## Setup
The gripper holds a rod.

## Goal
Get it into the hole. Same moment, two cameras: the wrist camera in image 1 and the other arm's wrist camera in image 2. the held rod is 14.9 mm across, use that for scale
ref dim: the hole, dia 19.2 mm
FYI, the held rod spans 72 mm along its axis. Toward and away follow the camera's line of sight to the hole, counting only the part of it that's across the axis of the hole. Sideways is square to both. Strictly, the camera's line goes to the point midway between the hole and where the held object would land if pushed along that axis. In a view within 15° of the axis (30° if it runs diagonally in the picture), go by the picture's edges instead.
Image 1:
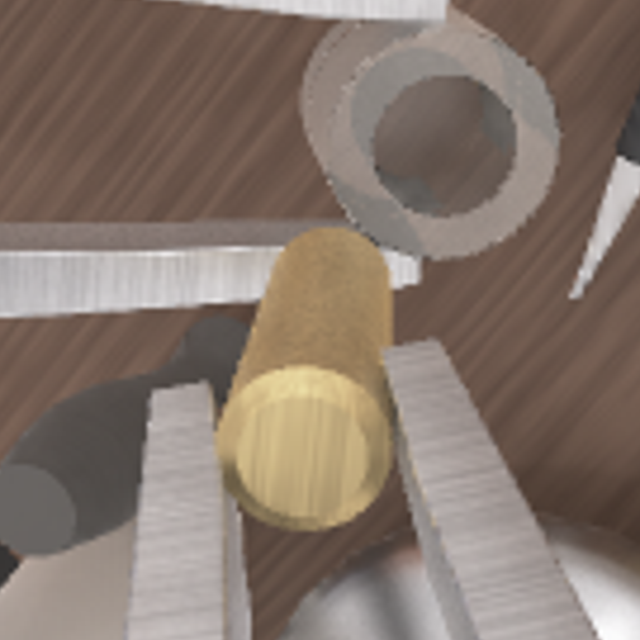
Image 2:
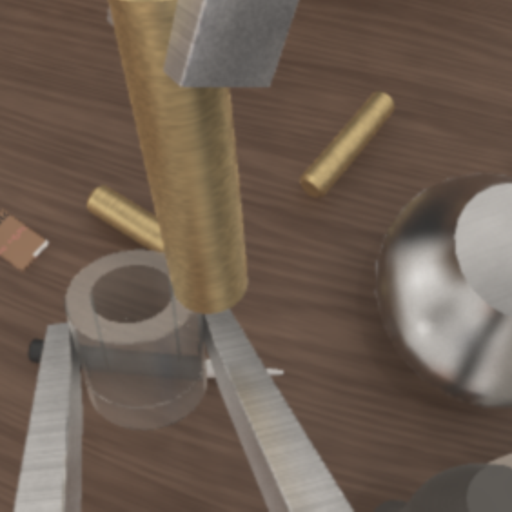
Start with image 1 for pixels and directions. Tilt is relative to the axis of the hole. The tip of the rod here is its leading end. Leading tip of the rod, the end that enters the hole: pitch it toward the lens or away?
Toward the lens
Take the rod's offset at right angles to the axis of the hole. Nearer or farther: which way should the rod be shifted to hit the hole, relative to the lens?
Nearer
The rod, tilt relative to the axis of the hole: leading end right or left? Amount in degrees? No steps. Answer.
Right, 4.9 degrees
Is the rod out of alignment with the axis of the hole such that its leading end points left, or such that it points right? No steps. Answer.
Right
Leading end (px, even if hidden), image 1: (331, 282)
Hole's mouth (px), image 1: (445, 146)
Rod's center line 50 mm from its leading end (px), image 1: (313, 388)
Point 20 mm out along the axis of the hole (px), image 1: (476, 182)
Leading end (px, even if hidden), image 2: (211, 288)
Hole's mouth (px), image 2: (131, 292)
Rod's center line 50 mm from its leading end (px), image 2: (179, 91)
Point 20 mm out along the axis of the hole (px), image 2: (119, 225)
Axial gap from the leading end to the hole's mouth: 11.4 mm
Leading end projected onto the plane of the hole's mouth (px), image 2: (213, 326)
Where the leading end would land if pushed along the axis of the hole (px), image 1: (321, 256)
